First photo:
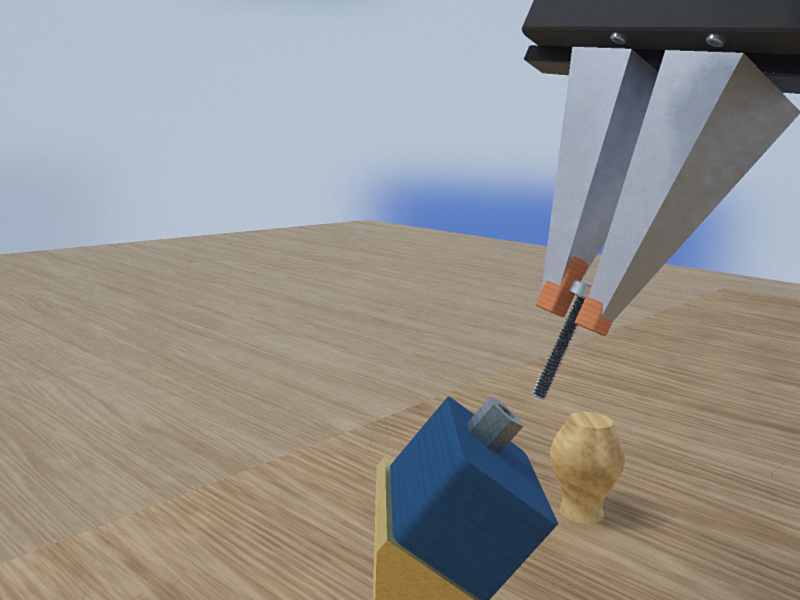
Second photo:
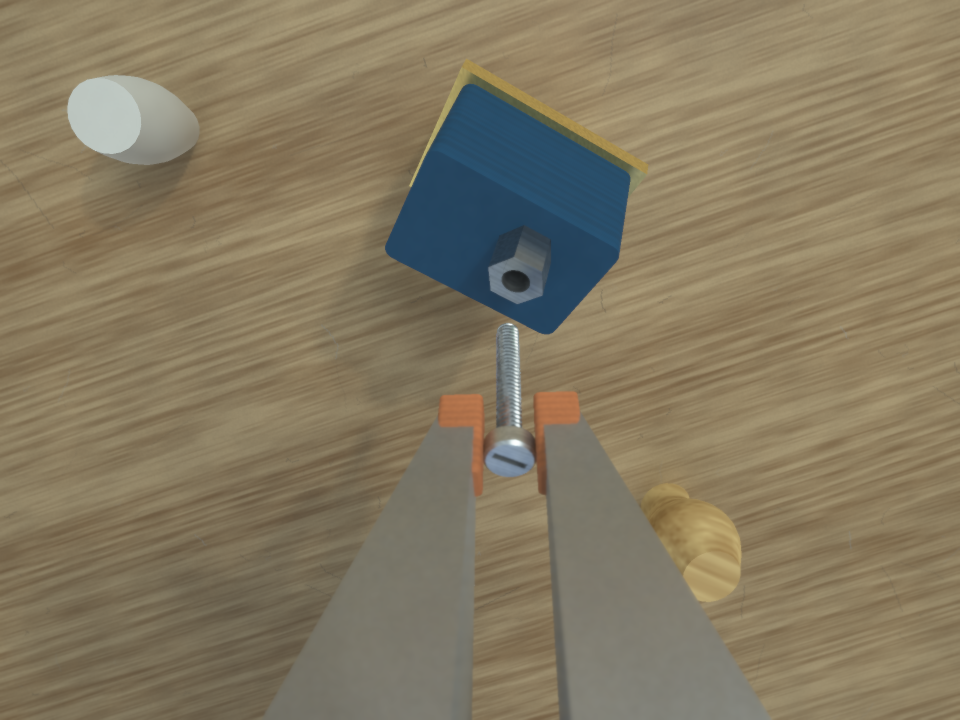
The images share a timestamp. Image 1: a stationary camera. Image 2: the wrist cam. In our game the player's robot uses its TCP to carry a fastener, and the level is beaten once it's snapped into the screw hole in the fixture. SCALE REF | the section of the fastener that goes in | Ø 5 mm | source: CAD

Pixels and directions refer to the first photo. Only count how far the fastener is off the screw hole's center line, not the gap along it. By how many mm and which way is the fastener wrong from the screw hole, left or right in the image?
4.4 mm right
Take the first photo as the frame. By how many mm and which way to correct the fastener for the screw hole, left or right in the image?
4.4 mm left
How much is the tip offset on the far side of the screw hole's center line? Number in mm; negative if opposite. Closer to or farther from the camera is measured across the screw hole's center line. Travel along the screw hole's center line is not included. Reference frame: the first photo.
+5.2
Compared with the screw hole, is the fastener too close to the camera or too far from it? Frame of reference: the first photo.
Too far
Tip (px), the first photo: (538, 396)
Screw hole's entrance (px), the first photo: (506, 411)
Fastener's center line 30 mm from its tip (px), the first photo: (577, 309)
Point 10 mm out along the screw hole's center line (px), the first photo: (527, 386)
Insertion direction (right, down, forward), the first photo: [-0.62, 0.77, 0.17]
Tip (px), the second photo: (507, 331)
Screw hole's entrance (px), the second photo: (515, 281)
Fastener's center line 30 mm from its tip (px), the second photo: (509, 427)
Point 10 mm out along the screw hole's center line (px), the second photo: (506, 312)
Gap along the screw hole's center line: 9.1 mm
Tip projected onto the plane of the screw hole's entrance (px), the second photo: (515, 303)
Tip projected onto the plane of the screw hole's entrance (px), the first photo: (519, 418)
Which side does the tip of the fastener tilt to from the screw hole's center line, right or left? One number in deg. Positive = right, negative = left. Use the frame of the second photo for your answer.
-10
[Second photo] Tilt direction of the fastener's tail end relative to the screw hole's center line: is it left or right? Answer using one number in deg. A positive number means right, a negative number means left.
+10
